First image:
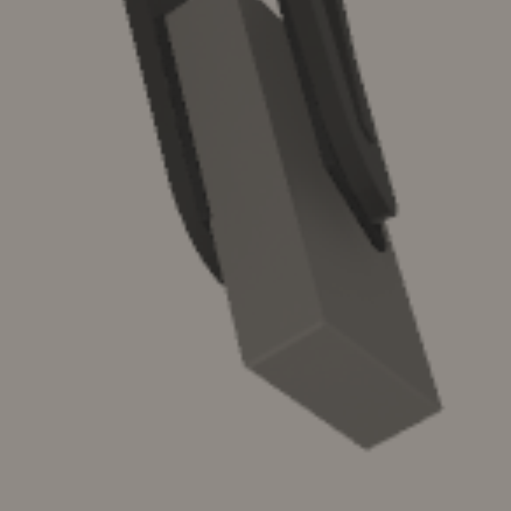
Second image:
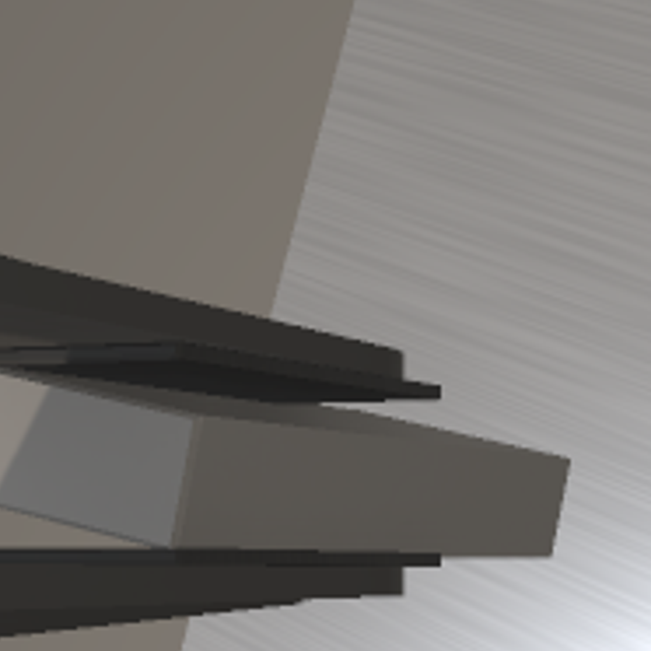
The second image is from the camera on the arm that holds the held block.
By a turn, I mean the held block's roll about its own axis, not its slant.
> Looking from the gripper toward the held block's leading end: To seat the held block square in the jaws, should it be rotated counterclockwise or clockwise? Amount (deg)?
Counterclockwise, 12.5°
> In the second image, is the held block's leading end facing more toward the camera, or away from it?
Away
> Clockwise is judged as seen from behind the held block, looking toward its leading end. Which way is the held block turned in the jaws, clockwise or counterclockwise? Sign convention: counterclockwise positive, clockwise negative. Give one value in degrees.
-12.5
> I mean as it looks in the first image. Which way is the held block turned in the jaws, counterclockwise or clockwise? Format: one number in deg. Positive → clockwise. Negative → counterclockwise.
-12.5
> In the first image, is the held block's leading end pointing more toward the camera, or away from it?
Toward
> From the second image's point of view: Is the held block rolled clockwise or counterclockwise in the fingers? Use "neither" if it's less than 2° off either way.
Clockwise
